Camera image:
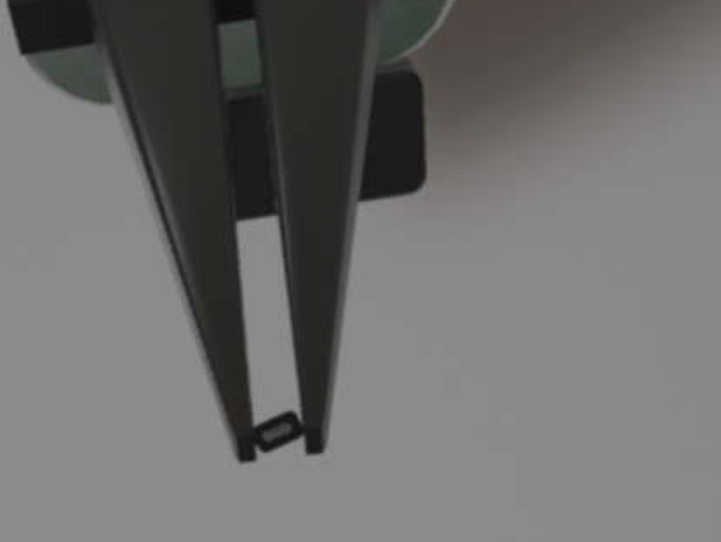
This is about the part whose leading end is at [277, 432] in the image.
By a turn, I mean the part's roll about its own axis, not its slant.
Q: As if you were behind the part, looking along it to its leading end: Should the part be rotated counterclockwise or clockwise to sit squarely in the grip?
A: counterclockwise

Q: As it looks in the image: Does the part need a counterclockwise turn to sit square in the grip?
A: no

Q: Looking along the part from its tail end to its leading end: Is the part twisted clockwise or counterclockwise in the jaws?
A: clockwise
